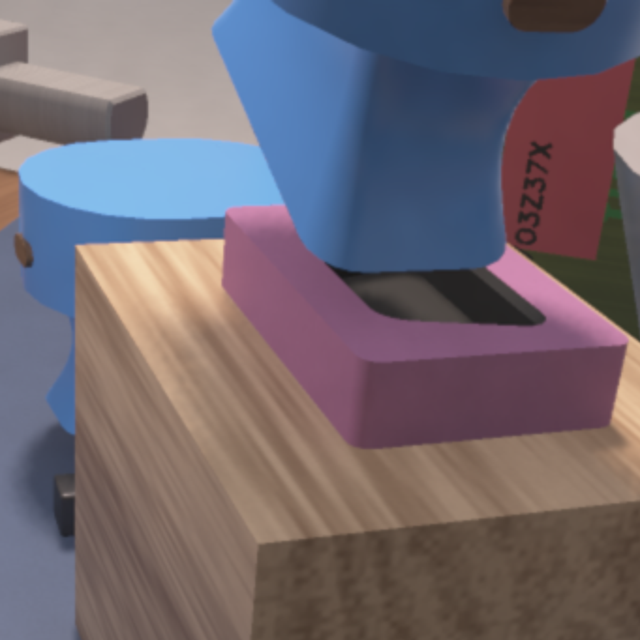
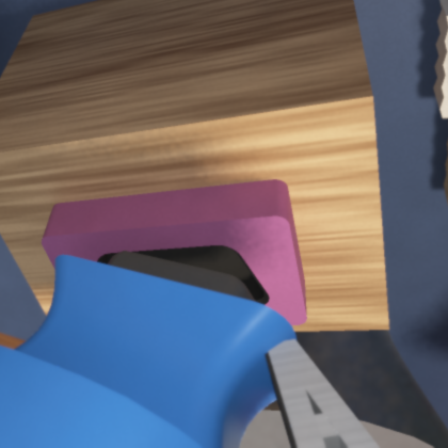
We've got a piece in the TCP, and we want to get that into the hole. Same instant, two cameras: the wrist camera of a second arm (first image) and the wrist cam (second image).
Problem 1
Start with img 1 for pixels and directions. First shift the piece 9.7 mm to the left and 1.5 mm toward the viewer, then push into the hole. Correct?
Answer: Not yet. That move goes the wrong way. Swing the piece's back end 9 deg to the left and 18 deg away from the viewer, pivoting on its tip. Shift the piece 9.7 mm to the right and 1.5 mm toward the viewer. Then push it straight in.
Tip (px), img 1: (338, 179)
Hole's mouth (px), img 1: (411, 269)
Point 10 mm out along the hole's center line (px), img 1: (421, 186)
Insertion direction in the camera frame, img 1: [-0.08, 0.85, 0.52]
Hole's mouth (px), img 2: (172, 281)
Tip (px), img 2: (185, 289)
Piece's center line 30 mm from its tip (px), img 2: (106, 428)
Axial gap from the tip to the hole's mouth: 9.4 mm
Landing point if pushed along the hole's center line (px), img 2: (189, 252)
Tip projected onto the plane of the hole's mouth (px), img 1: (330, 256)
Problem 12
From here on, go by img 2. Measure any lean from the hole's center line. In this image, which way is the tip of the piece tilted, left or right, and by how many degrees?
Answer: Right, 19 degrees
